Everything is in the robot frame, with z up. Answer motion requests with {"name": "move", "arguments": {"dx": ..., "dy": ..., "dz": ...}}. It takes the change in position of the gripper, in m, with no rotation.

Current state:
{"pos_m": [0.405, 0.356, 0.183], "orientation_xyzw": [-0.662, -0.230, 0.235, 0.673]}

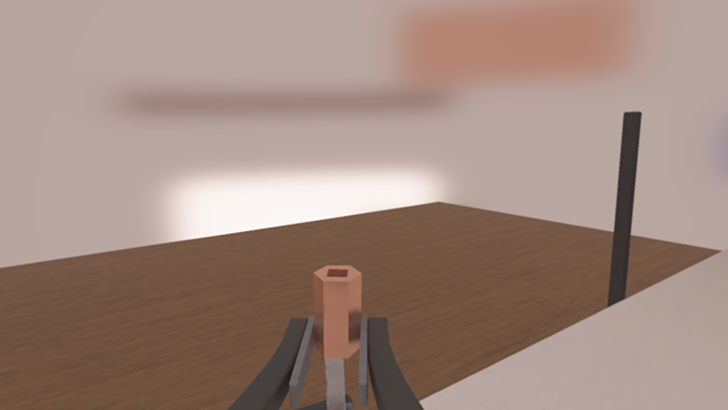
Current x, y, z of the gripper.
[0.405, 0.356, 0.183]
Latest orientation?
[-0.662, -0.230, 0.235, 0.673]
